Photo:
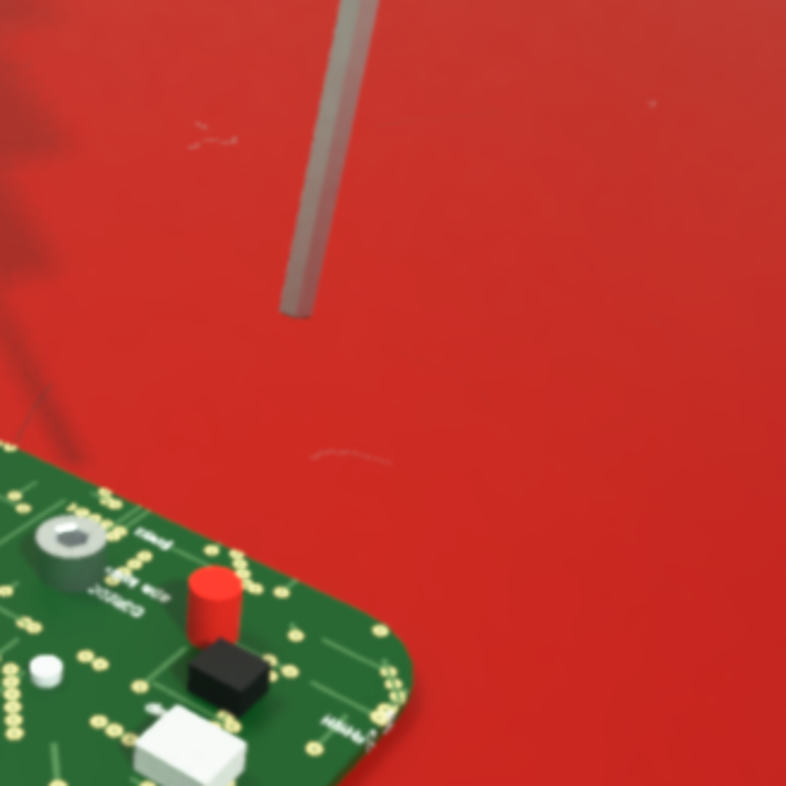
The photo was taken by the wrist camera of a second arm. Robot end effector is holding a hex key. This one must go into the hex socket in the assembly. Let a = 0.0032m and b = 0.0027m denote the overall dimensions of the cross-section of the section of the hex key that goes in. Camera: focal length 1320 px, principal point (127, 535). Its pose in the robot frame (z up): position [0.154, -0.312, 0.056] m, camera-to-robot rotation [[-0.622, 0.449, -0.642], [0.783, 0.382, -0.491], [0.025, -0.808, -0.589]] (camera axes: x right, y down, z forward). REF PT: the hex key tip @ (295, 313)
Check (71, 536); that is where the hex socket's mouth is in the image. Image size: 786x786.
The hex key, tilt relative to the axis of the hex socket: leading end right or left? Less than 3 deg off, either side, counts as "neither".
Left
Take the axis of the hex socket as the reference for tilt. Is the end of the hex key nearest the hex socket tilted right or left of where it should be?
left
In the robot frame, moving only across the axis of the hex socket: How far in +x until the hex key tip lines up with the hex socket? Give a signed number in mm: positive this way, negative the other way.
0.3
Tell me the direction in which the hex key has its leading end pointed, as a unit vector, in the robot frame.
[0.16, -0.01, -0.99]
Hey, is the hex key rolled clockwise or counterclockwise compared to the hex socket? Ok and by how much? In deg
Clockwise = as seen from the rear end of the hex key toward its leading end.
Can't tell exactly from this view: probably between 19 deg clockwise and 11 deg counterclockwise. I'd look again from closer, or from another side.
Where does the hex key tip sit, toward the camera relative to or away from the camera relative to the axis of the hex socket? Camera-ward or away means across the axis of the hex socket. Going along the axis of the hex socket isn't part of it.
Toward
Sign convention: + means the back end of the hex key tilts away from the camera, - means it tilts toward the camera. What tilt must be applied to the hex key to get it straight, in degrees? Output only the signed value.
-7
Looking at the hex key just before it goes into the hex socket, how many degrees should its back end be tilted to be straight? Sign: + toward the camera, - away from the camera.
+7°
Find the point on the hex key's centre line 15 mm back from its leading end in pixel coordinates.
(332, 133)
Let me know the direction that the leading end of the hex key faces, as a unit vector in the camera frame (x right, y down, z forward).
[-0.13, 0.87, 0.48]
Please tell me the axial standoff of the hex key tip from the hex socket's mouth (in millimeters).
34.8
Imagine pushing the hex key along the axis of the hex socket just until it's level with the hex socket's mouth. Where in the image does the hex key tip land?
(260, 628)
